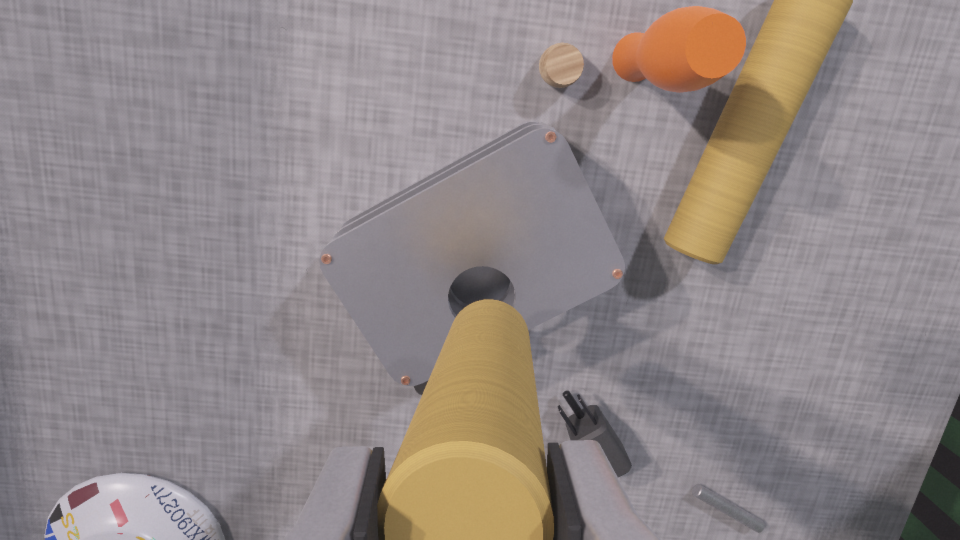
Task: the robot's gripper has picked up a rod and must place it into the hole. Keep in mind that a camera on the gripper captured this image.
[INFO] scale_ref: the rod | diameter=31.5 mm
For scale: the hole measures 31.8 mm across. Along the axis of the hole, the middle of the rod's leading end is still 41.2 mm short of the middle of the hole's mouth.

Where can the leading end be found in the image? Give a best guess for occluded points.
(489, 337)
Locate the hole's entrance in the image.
(481, 298)
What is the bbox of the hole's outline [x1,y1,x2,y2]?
[448, 266, 515, 329]
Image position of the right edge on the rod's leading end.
(523, 333)
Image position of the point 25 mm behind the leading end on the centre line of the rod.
(487, 354)
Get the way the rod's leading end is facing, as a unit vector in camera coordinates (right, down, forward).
[0.06, -0.13, 0.99]
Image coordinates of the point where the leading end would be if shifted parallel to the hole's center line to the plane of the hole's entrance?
(485, 300)
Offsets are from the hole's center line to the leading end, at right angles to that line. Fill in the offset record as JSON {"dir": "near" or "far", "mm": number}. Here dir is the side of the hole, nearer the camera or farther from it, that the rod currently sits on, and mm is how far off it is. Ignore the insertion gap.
{"dir": "far", "mm": 1.0}
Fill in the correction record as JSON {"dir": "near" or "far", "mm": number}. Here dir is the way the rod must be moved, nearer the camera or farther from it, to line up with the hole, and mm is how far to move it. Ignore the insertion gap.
{"dir": "near", "mm": 1.0}
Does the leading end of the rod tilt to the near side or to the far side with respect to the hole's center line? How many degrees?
11° to the far side
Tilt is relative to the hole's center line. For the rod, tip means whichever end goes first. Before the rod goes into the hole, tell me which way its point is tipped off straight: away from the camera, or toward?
Away
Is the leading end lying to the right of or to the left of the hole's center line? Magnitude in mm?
1.4 mm right
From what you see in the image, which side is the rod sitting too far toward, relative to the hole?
The right
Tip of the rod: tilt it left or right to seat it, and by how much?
Left by 4°
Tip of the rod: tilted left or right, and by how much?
Right by 4°
